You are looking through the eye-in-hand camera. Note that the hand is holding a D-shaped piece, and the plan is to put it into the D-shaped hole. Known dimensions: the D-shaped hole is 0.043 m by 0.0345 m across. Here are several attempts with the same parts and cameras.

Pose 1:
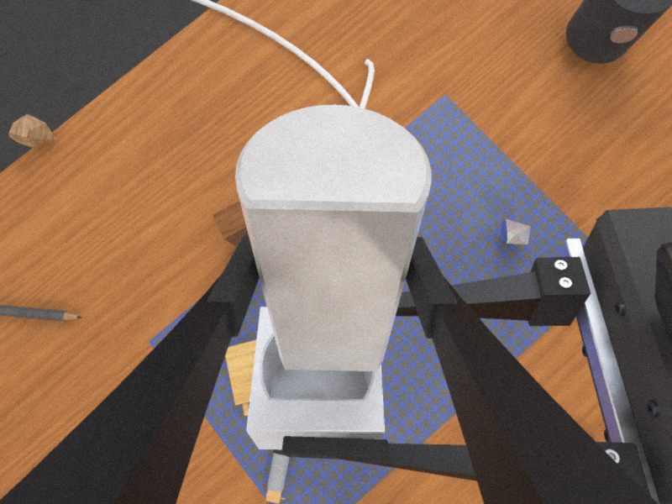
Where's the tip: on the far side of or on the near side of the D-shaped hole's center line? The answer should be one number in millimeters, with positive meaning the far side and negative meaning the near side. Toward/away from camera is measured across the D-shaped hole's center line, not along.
3.5
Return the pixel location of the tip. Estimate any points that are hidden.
(332, 341)
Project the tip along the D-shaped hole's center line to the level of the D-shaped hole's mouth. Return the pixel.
(331, 354)

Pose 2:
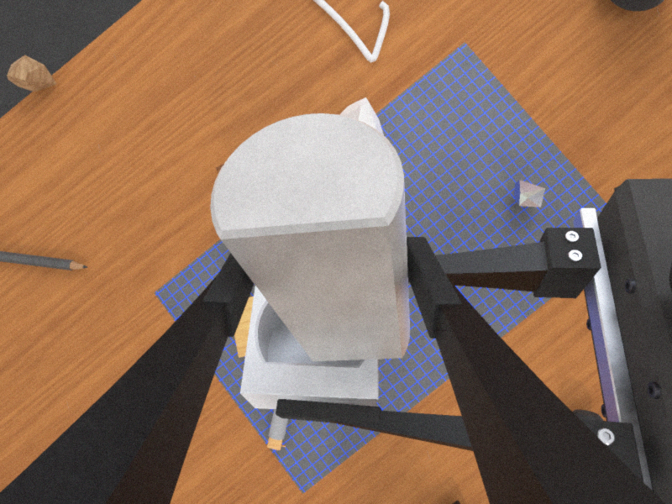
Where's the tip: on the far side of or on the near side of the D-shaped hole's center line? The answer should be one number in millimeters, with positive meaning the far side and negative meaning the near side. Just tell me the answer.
-1.5
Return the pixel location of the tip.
(356, 330)
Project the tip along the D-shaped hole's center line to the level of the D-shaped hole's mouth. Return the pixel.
(356, 333)

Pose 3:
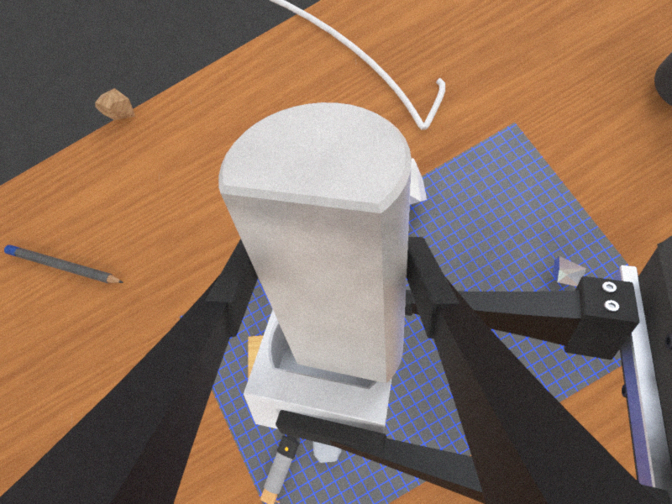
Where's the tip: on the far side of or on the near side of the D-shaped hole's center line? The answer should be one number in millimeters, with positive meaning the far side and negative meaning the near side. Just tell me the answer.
-1.5
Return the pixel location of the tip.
(348, 345)
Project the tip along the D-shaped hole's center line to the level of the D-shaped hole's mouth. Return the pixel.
(348, 348)

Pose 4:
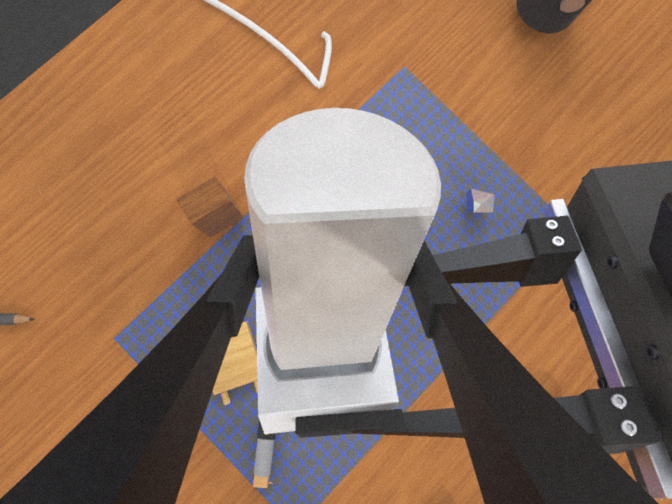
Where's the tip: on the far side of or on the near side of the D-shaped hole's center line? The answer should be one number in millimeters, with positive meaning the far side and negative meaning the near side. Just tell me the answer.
0.1
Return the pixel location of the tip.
(323, 337)
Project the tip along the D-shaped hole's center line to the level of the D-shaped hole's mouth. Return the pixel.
(323, 340)

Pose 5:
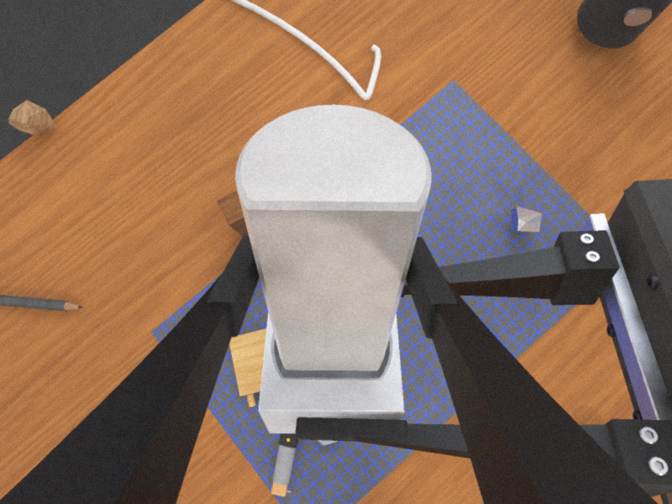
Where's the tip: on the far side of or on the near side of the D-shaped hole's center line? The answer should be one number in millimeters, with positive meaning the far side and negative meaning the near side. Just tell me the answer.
0.0
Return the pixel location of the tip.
(332, 341)
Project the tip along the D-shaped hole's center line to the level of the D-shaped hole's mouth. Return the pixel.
(332, 342)

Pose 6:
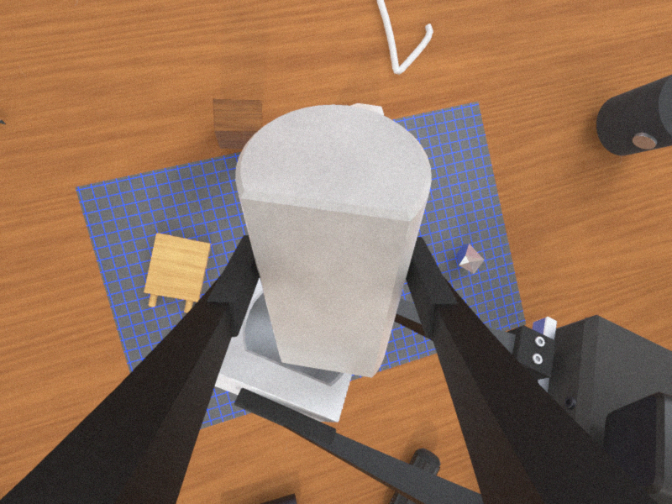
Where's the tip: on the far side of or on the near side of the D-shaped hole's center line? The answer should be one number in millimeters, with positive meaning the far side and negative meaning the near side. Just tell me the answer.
6.5
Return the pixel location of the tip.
(332, 341)
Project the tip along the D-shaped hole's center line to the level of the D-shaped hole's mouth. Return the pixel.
(323, 345)

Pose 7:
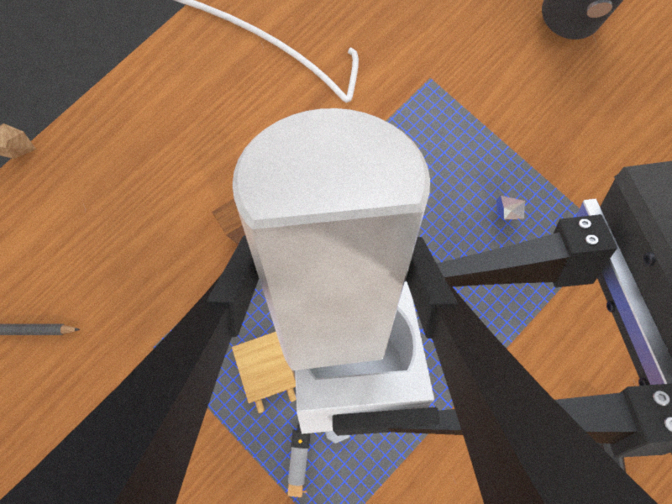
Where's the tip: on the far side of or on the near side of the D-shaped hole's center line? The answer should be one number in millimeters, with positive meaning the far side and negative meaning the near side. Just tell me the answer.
-2.2
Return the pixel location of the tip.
(333, 336)
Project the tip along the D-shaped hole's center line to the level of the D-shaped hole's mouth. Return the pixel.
(333, 343)

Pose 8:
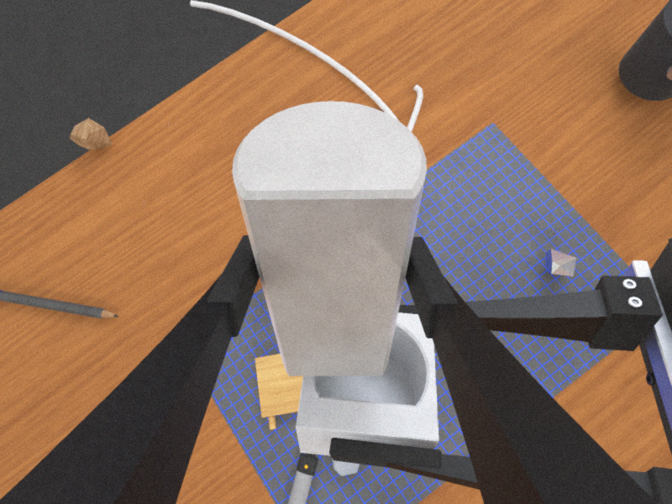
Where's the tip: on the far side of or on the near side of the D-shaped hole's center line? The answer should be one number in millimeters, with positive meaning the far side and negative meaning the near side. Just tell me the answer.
1.2
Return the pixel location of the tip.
(335, 347)
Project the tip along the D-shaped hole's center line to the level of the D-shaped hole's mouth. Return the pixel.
(335, 358)
